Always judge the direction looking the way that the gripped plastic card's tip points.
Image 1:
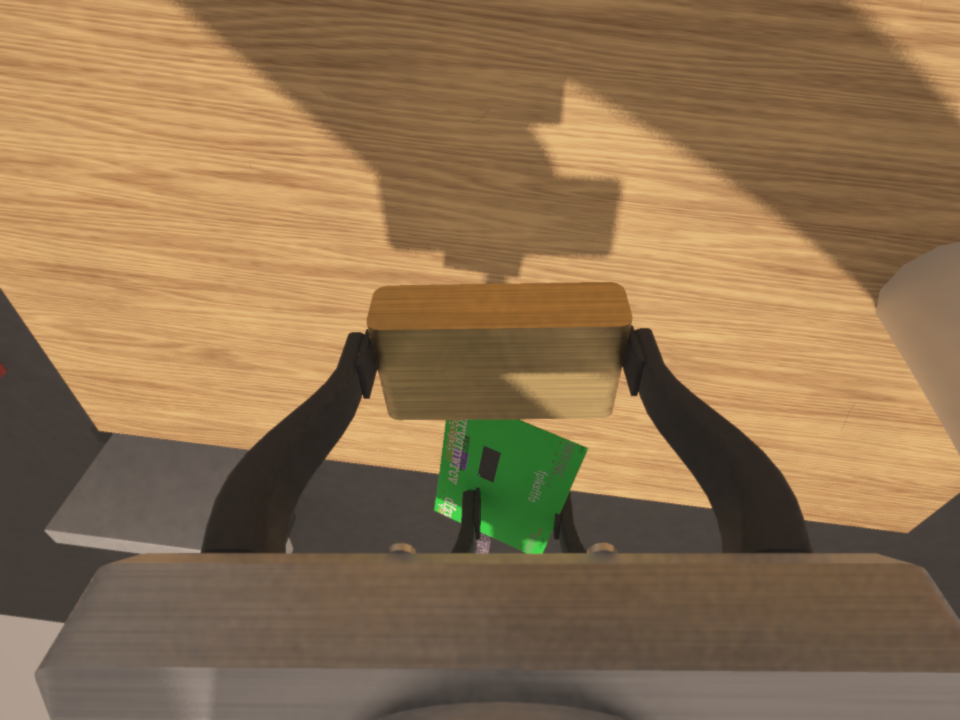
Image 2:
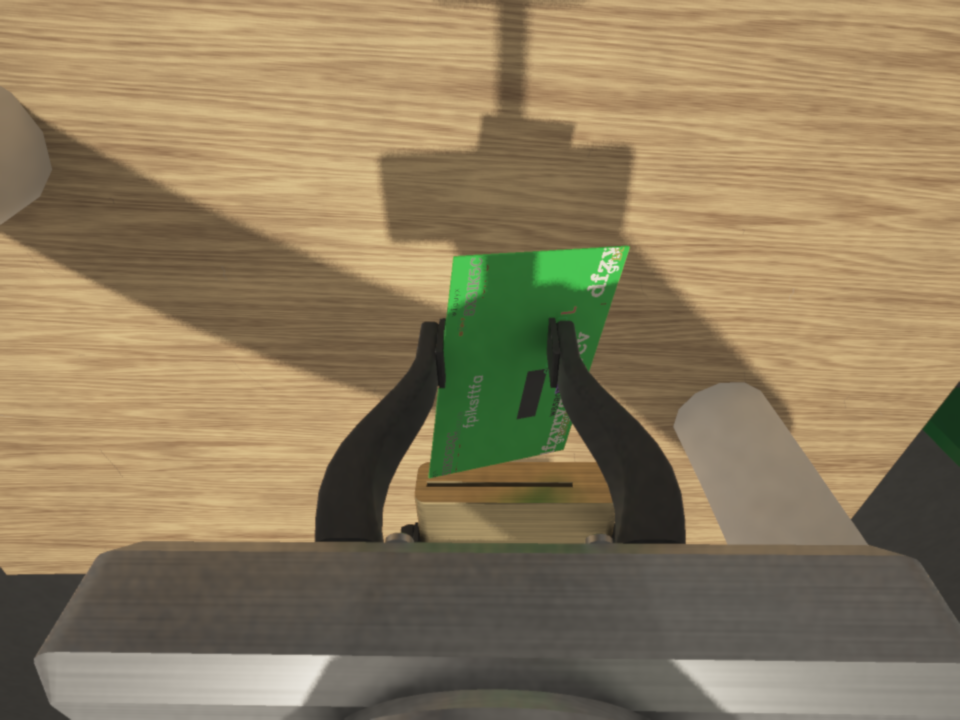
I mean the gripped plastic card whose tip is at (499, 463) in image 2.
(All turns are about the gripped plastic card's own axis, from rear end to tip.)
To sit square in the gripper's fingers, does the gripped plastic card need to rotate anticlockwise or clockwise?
clockwise

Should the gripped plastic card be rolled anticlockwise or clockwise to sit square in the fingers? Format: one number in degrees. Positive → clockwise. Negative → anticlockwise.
23
